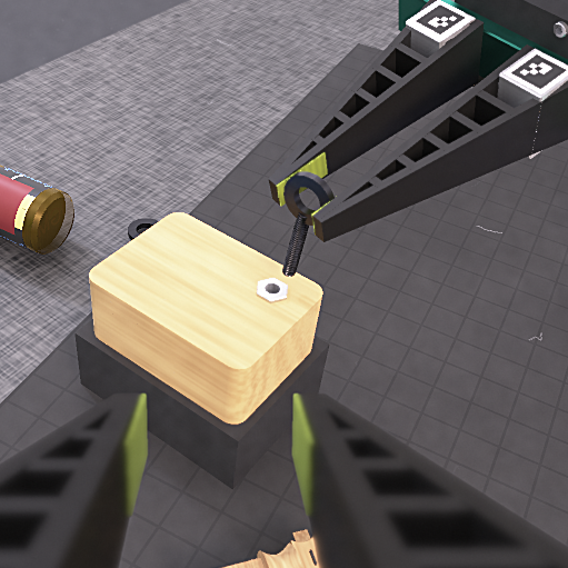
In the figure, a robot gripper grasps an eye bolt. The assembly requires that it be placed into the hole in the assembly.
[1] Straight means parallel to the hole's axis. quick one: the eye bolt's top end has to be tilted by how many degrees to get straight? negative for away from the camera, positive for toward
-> -4°
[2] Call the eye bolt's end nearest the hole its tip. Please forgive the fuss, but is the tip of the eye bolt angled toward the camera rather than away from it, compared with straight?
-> No
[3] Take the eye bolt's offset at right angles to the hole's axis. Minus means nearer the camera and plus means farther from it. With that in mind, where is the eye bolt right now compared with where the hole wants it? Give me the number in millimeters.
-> +4.7 mm
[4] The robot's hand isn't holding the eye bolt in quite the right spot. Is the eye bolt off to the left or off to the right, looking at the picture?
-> It's off to the right.
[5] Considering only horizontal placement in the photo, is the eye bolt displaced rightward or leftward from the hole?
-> It's displaced rightward.
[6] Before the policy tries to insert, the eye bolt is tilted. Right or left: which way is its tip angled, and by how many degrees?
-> Left, 5 degrees
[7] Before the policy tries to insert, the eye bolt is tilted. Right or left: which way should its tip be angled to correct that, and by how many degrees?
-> Right, 5 degrees
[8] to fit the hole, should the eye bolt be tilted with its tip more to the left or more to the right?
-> right
